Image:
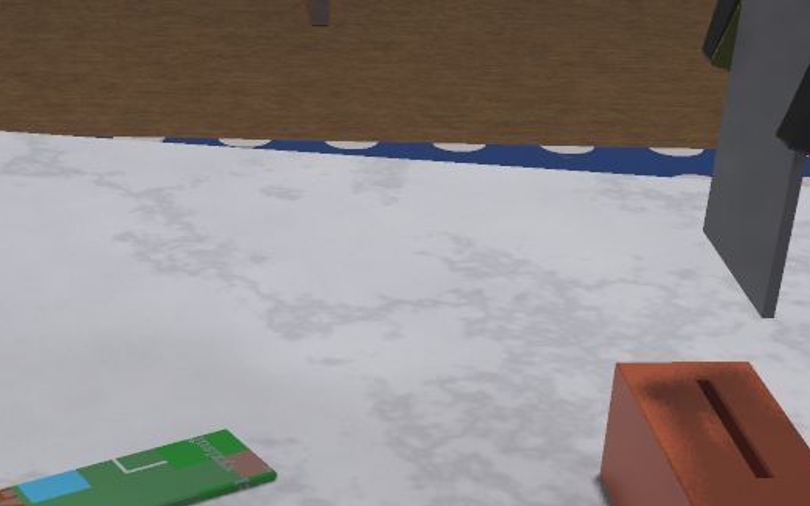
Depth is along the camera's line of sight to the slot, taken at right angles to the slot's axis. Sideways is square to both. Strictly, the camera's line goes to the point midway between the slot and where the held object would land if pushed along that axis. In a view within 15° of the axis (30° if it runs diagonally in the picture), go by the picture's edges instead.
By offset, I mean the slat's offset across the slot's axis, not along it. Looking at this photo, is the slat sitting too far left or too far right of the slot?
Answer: It's sitting too far left.
